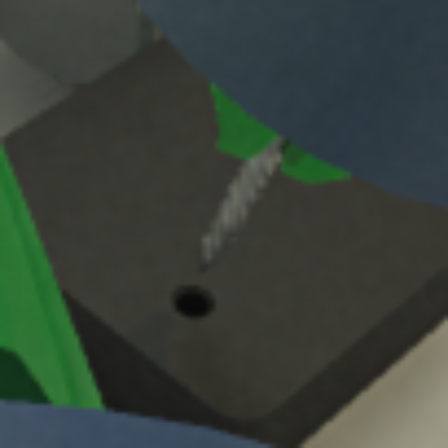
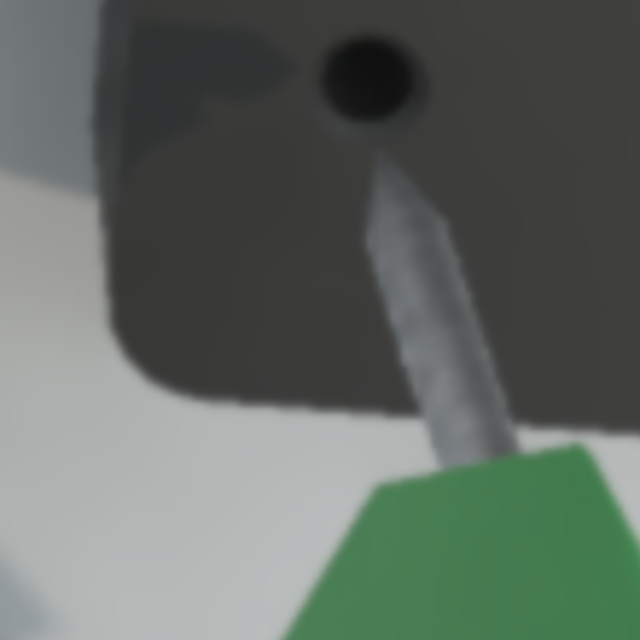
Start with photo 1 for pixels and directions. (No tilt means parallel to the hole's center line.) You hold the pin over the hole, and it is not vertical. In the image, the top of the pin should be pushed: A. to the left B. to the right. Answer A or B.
A

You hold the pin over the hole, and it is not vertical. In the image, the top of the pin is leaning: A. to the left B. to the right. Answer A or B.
B
